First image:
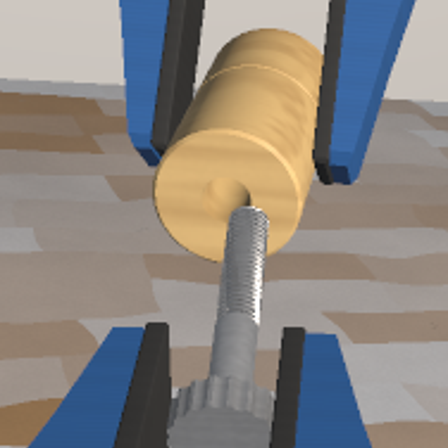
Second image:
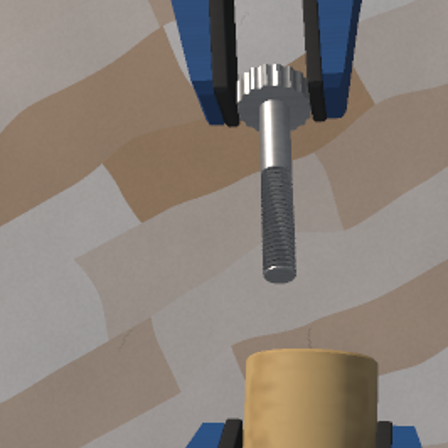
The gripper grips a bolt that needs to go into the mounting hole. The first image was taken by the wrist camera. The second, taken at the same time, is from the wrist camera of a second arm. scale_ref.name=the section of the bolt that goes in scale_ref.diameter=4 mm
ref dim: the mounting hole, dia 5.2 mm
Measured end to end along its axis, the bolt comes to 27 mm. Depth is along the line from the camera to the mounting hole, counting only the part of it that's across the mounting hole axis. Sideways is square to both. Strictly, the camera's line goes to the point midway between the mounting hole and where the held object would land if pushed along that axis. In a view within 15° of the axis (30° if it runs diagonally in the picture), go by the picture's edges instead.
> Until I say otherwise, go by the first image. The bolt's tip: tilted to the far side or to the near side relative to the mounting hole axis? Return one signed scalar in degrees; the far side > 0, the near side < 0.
-13
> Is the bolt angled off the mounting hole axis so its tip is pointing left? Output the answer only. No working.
Yes
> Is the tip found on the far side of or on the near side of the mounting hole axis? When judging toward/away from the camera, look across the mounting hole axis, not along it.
Near side
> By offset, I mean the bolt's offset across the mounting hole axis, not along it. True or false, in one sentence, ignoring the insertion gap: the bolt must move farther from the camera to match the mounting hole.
True, it must move farther from the camera.
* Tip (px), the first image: (248,220)
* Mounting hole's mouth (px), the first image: (226,200)
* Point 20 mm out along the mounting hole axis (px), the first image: (186,296)
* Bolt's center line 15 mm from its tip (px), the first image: (235,333)
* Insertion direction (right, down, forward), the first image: [0.10, -0.47, 0.88]
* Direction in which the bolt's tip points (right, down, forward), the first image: [0.02, -0.69, 0.72]
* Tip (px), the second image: (279,276)
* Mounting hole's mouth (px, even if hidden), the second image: (312,359)
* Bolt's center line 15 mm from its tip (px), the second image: (276,170)
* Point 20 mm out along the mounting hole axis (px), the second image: (317,197)
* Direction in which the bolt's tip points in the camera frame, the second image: [0.07, 0.92, -0.39]
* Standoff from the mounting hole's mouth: 9.4 mm
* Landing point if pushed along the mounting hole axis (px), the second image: (277,355)
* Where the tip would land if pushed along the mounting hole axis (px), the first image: (264,178)
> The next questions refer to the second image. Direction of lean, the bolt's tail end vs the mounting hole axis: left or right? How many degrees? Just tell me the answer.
Left, 4 deg
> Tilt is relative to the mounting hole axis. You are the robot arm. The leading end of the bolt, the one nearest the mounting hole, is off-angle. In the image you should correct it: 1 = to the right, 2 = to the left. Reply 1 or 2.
2
